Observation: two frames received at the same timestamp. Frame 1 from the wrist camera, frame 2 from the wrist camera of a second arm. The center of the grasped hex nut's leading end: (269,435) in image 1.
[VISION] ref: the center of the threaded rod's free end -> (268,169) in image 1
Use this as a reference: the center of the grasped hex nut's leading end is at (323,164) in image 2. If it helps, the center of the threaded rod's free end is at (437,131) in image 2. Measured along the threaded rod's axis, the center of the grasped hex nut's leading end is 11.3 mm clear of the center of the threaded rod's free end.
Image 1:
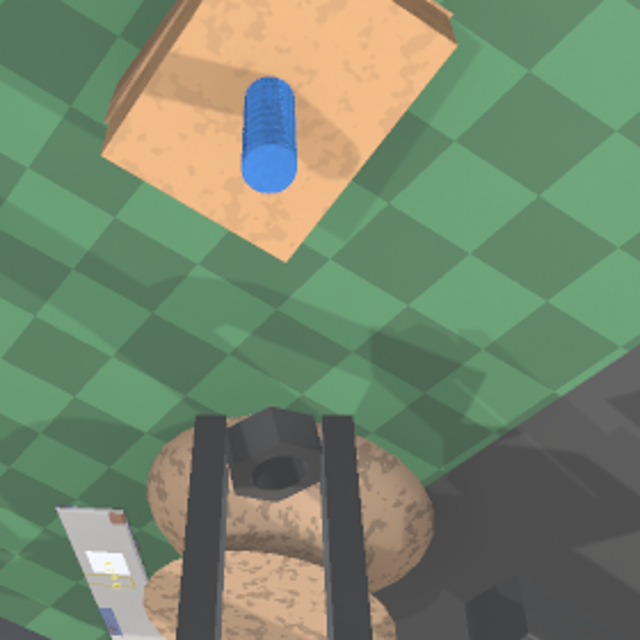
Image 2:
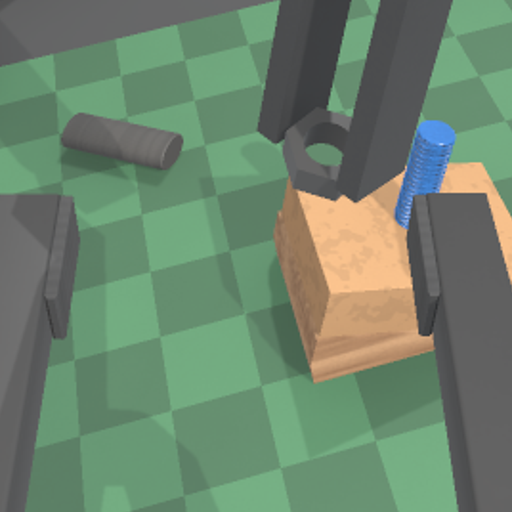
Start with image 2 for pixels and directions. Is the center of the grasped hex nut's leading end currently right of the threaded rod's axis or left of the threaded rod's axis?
Left
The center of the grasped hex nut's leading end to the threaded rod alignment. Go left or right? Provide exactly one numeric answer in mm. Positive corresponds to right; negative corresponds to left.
18.7
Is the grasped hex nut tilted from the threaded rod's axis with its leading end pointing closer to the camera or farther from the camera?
Farther
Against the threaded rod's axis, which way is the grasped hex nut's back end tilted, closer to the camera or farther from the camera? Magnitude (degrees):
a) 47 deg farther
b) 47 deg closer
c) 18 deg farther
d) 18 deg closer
d
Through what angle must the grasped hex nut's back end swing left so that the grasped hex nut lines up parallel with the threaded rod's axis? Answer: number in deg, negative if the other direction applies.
3
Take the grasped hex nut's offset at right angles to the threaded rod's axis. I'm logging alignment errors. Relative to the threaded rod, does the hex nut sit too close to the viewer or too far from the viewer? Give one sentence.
It sits too close to the viewer.
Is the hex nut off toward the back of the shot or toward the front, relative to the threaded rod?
Toward the front
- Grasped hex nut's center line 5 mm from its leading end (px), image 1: (276,463)
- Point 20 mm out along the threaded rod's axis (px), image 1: (268,242)
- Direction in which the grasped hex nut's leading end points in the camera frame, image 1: [-0.20, -0.72, 0.67]
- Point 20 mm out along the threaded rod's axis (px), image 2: (460,50)
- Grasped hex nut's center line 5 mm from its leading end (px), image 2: (327,149)
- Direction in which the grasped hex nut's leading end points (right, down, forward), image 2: [-0.12, 0.60, 0.79]
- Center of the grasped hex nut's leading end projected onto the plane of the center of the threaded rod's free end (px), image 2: (312,212)
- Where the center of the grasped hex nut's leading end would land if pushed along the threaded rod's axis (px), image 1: (269,389)
